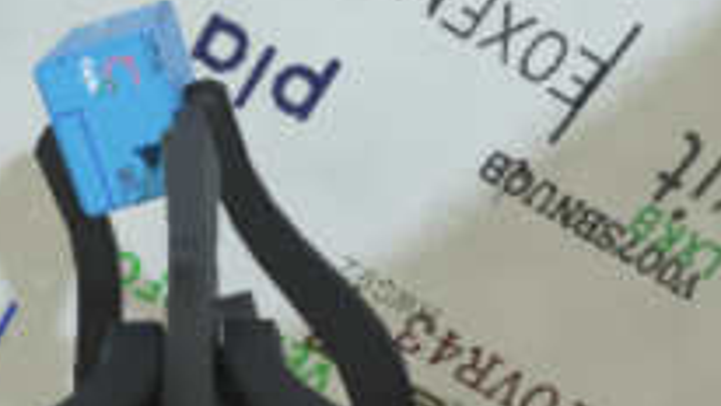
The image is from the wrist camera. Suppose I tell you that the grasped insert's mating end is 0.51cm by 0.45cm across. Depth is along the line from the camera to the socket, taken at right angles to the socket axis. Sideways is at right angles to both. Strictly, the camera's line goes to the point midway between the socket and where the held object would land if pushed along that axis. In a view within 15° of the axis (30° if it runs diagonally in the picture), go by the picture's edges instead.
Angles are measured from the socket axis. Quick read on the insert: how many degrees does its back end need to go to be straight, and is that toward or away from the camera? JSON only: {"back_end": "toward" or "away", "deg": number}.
{"back_end": "toward", "deg": 12}
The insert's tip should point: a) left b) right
b
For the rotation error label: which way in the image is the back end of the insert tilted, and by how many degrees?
Right, 10°
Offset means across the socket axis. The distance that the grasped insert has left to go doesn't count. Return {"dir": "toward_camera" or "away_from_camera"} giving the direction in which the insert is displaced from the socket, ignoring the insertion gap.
{"dir": "toward_camera"}
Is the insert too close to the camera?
Yes.
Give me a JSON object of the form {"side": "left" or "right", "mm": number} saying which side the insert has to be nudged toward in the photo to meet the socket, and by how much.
{"side": "left", "mm": 4}
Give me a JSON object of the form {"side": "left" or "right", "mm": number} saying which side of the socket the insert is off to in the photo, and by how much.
{"side": "right", "mm": 4}
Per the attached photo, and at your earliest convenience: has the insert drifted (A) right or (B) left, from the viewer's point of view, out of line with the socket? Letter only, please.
A
